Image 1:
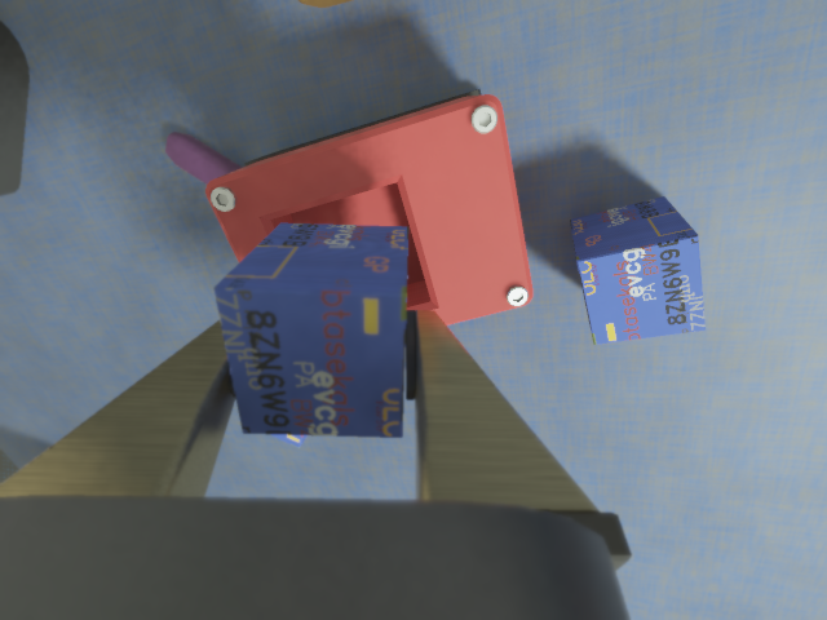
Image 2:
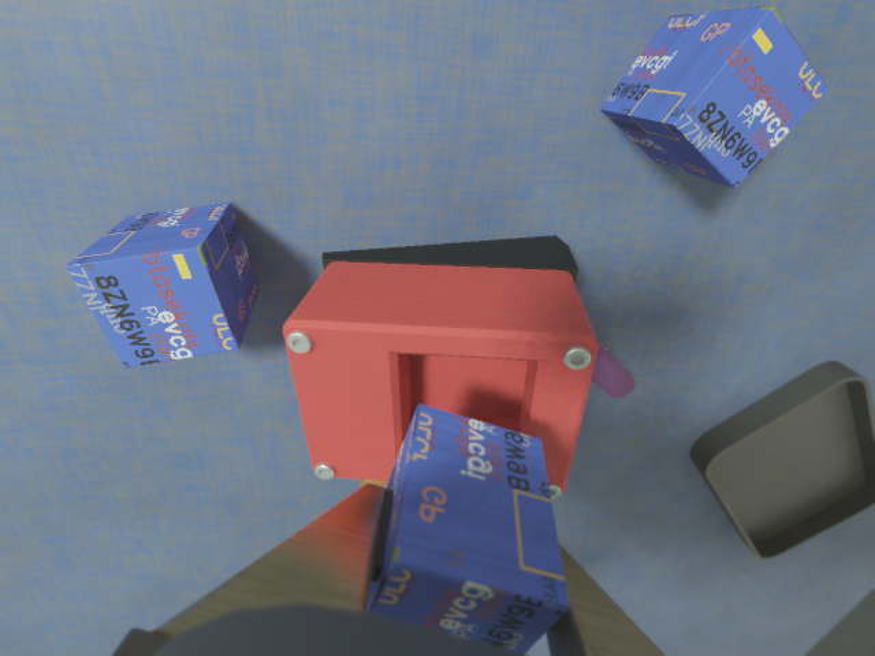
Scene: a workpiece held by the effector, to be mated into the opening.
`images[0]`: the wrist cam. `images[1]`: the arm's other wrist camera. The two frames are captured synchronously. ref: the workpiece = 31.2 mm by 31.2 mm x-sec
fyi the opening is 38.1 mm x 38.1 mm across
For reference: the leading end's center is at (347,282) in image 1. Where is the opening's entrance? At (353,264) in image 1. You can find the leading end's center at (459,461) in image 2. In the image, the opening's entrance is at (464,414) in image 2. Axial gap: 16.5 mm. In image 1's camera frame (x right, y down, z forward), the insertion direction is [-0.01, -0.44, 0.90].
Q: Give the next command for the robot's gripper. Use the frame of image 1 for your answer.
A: Turn the workpiece 17 degrees counterclockwise, as seen from its rear end. Then push it straight in.
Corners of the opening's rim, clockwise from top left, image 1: (268,221), (396,183), (431,304), (317,333)
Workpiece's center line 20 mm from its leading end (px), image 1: (334,319)
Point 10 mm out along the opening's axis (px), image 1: (349,277)
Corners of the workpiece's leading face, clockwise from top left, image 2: (419,403), (538,438), (492,511), (388,482)
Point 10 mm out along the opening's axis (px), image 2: (462,440)
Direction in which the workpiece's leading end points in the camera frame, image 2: [0.09, -0.52, 0.85]
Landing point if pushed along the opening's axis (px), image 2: (462,417)
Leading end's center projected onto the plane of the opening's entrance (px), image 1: (354,261)
